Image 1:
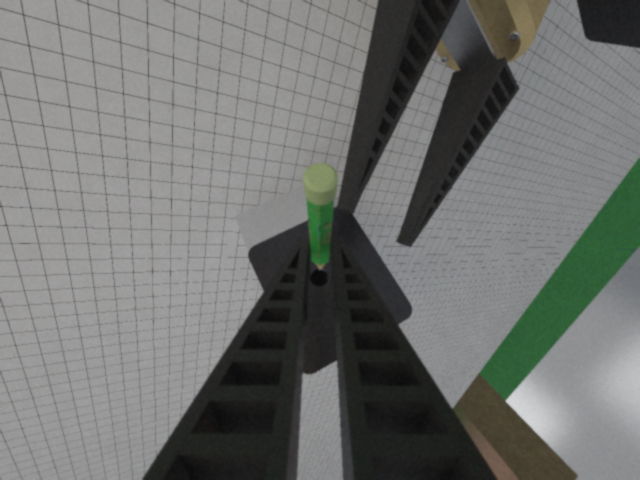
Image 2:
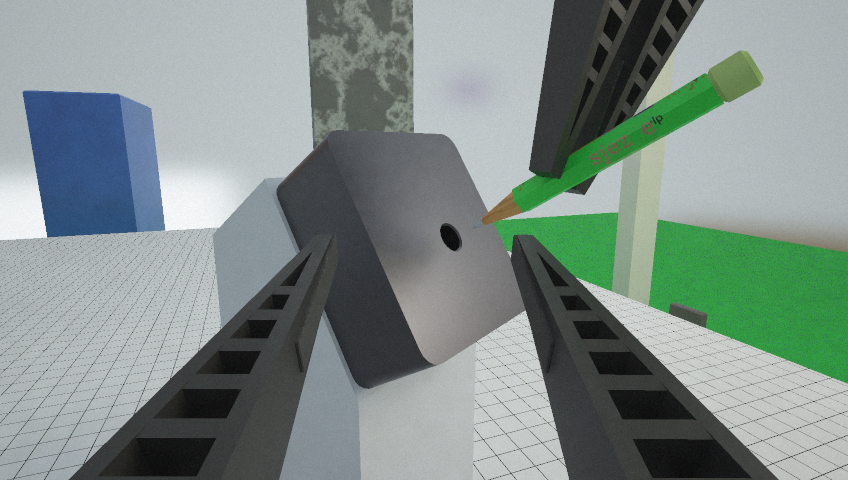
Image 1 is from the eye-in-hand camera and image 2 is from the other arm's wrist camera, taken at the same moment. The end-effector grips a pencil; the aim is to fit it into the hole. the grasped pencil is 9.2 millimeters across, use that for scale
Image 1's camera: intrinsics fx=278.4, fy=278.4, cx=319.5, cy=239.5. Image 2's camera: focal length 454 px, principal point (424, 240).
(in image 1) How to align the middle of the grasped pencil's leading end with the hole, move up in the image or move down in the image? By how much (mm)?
down, 1.8 mm

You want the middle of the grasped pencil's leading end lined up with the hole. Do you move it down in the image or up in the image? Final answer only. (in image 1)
down

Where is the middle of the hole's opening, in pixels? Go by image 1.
(319, 277)

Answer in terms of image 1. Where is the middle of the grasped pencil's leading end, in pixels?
(320, 268)

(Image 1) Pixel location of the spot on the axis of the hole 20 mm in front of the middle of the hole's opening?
(318, 267)

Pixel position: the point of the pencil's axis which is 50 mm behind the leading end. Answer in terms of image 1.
(320, 231)

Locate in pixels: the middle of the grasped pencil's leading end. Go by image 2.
(473, 227)

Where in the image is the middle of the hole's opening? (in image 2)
(451, 237)

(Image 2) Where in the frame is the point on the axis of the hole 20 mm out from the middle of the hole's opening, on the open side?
(494, 212)

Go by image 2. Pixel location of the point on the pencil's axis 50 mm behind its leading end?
(609, 149)

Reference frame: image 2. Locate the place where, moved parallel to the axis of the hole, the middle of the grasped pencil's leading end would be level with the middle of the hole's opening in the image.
(450, 240)

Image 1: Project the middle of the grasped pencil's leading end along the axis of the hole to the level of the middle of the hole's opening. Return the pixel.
(320, 274)

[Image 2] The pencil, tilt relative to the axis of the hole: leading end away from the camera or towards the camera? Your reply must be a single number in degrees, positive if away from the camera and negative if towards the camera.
0
